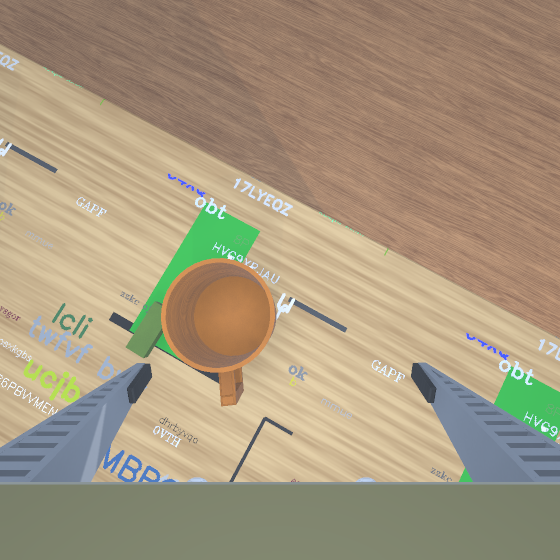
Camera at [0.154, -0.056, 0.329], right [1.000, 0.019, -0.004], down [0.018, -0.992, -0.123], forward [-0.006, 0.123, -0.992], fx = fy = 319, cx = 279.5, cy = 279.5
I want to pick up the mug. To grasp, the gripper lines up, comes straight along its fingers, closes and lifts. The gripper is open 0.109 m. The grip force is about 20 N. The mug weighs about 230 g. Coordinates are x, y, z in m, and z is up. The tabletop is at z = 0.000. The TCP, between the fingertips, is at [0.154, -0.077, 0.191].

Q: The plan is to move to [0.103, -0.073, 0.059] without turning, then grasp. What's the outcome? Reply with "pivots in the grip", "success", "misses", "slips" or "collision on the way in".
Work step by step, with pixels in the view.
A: Open fingertips: [154, 339] and [285, 339]
Their height above the table: 0.059 m
Way in: clear.
The fingers overlap it by 0.029 m from their tips.
Width at the pads: 0.077 m
Once gripped, the pads press on it about 15° from head-on.
Weight: about 230 g
Center of mass: [229, 321]
The pads can hold that.
Answer: success
